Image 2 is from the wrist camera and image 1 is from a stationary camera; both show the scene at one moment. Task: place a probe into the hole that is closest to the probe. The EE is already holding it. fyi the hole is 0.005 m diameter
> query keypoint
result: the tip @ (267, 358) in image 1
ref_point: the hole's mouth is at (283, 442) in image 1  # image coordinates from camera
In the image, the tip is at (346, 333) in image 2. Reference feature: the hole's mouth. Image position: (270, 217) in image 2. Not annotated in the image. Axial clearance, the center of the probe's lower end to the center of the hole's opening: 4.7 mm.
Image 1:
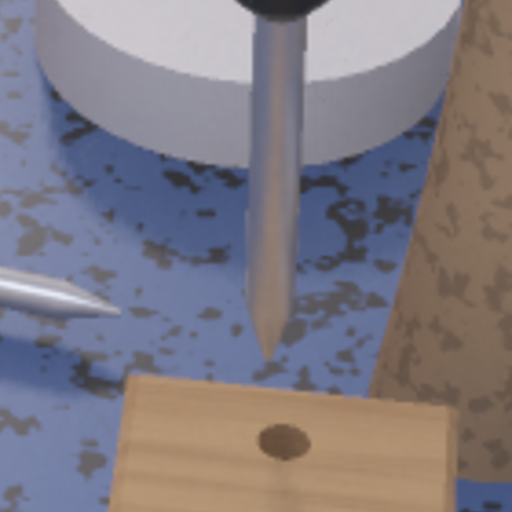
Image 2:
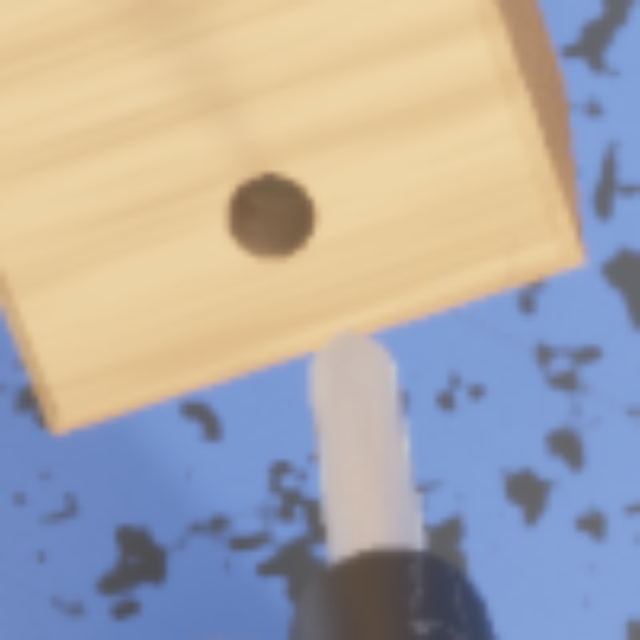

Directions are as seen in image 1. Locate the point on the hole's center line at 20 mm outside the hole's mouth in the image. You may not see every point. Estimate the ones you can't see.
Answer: (307, 276)

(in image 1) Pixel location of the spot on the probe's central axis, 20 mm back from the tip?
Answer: (274, 186)

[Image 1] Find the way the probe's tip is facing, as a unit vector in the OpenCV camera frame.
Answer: [0.06, 0.71, 0.70]

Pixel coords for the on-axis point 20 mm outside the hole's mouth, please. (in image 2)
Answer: (253, 344)

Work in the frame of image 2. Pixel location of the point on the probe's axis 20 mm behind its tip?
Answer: (365, 467)

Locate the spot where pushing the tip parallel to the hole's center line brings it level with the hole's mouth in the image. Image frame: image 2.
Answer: (349, 304)

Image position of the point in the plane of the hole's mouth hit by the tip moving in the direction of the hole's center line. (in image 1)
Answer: (262, 396)

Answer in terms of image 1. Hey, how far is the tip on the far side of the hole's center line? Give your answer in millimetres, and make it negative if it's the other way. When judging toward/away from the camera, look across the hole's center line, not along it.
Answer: +6.1

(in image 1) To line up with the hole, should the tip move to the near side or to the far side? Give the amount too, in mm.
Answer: Near side, 6.1 mm

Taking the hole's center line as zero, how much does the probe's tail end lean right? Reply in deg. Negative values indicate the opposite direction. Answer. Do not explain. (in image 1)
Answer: -4

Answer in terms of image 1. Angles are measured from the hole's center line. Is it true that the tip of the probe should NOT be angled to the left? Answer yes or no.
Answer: no
